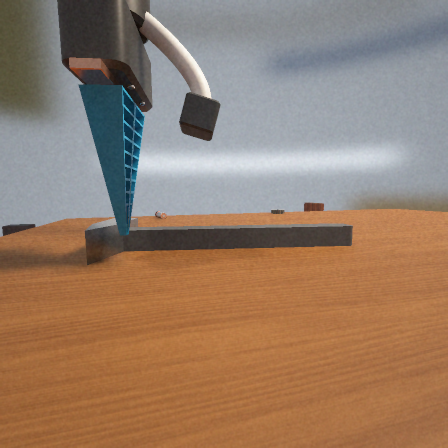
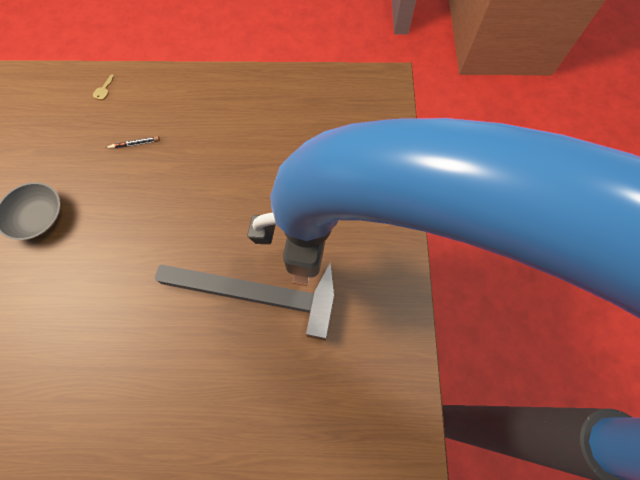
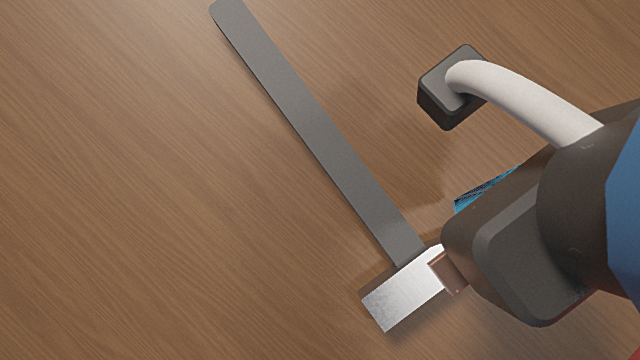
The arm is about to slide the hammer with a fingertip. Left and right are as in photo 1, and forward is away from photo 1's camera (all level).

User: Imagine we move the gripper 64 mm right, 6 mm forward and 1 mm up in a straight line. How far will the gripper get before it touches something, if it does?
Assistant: All the way
